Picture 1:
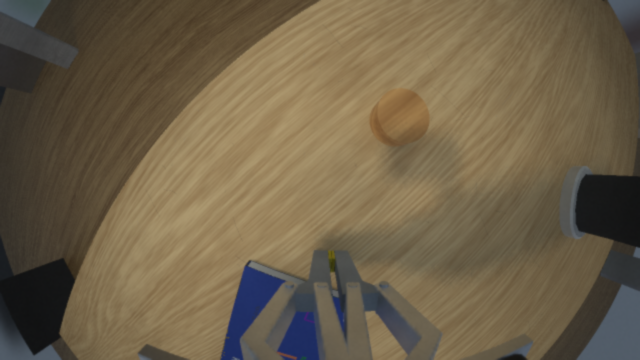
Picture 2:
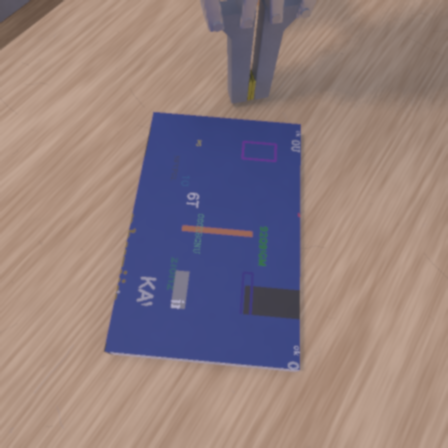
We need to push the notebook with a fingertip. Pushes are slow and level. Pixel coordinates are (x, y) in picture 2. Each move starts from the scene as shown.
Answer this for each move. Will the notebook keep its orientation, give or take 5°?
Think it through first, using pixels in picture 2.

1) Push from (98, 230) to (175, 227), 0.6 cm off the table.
Center of mass: (215, 226)
The line of the push goes through the center of mass.
That leaves almost no lever to turn it.
Answer: Yes

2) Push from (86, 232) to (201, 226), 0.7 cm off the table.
Center of mass: (215, 226)
The line of the push goes through the center of mass.
That leaves almost no lever to turn it.
Answer: Yes
